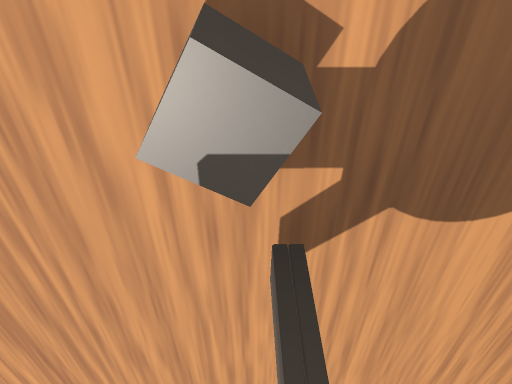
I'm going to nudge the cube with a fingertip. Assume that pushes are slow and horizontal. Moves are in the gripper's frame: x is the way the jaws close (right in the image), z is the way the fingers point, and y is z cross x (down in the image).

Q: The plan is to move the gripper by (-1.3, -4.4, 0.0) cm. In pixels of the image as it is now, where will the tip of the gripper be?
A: (229, 98)

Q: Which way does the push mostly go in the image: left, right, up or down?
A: up

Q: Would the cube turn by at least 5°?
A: No.

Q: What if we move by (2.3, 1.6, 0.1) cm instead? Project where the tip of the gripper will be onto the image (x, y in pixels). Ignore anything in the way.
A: (361, 292)
